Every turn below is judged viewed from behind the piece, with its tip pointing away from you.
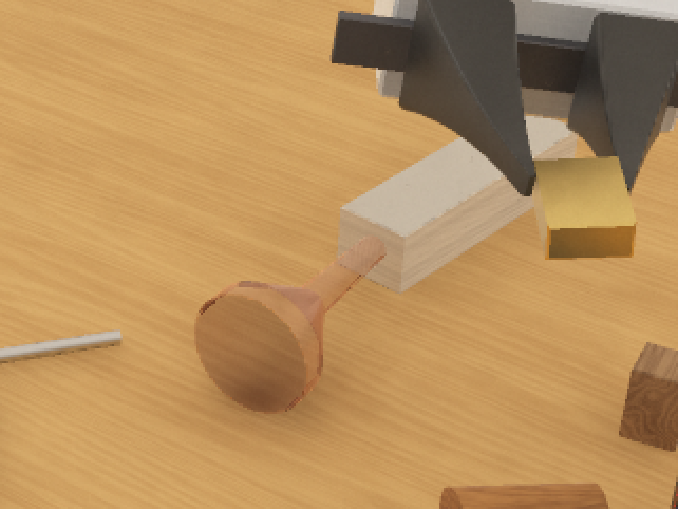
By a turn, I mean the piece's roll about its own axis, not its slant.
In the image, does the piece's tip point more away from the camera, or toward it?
Toward
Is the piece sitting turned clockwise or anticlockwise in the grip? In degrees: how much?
11° clockwise
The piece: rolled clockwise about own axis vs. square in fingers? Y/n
Yes
